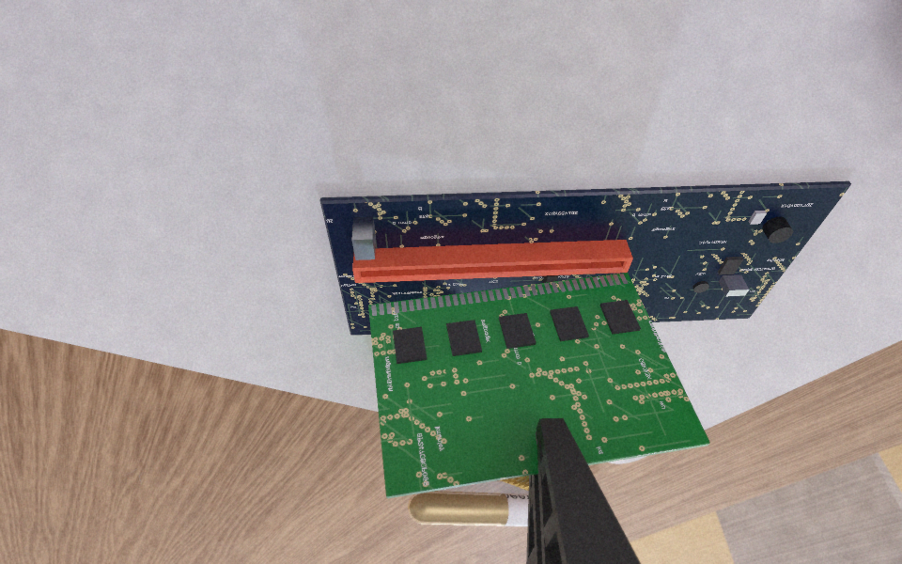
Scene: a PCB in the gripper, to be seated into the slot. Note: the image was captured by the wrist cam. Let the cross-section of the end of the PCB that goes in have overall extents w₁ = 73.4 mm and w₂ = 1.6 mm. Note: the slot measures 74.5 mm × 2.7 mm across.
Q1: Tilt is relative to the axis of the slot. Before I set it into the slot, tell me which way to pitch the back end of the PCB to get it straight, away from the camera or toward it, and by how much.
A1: Toward the camera by 2°

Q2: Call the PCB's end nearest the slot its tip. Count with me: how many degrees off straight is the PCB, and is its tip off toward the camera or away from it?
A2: 2 degrees, toward the camera.

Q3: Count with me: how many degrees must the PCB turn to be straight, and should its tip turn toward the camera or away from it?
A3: 2 degrees, away from the camera.

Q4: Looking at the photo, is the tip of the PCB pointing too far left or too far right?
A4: It's pointing too far left.

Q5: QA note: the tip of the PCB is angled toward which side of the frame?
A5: Left

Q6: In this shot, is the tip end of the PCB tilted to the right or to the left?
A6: It's tilted to the left.

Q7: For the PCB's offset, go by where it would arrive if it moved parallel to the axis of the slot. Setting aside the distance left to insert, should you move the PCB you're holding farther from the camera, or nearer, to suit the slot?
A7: Nearer

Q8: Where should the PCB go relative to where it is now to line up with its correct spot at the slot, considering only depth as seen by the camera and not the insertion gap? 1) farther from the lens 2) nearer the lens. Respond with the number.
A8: 2

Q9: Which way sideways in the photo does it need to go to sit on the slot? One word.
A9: left

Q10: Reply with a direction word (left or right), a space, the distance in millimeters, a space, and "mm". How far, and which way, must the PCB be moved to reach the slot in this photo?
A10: left 1.3 mm
